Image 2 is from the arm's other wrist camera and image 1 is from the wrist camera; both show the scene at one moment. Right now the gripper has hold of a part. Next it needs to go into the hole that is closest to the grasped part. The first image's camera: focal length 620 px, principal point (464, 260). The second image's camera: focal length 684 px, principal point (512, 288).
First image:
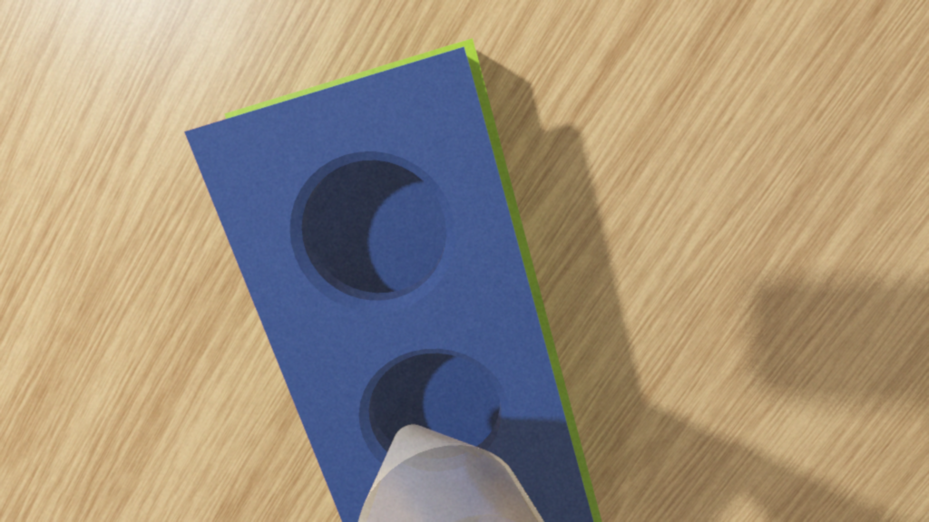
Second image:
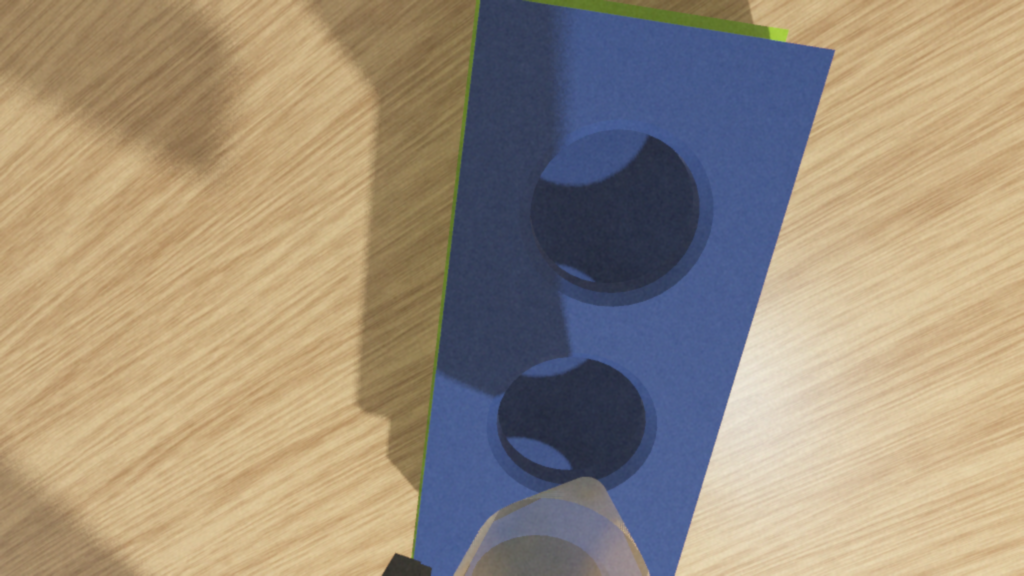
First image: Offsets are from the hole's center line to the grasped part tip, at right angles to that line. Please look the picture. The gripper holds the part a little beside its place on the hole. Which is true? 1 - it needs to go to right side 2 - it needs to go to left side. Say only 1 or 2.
1
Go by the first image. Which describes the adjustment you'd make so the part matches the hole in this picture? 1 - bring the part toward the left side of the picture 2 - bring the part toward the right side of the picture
2
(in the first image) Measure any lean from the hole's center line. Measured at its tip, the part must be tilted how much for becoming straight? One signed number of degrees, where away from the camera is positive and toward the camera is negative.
-2°
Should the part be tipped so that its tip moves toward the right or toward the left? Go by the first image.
Its tip should move toward the right.
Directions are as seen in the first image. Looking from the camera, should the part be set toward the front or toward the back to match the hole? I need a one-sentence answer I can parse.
It should be set toward the back.
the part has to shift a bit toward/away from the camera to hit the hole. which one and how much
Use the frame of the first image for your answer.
away, 2.8 mm
